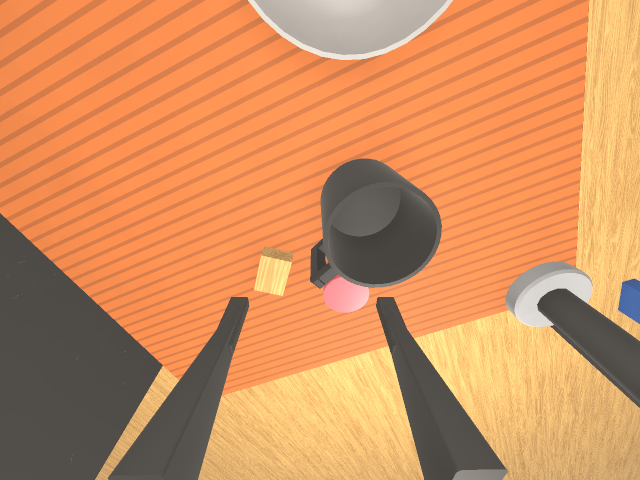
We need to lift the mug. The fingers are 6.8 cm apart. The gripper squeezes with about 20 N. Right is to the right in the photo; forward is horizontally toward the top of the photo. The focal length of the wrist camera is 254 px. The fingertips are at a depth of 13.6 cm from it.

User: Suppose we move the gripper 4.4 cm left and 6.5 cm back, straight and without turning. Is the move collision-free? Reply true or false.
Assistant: true
